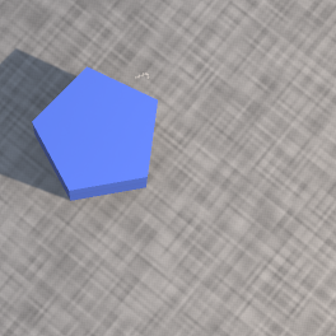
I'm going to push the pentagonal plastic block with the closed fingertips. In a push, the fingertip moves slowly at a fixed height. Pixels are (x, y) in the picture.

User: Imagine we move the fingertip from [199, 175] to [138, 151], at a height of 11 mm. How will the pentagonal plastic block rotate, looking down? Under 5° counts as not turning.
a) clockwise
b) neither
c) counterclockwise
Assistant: b

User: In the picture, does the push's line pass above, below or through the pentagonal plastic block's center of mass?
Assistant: Through it

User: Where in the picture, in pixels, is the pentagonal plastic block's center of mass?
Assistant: [98, 137]

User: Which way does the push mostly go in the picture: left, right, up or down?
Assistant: left
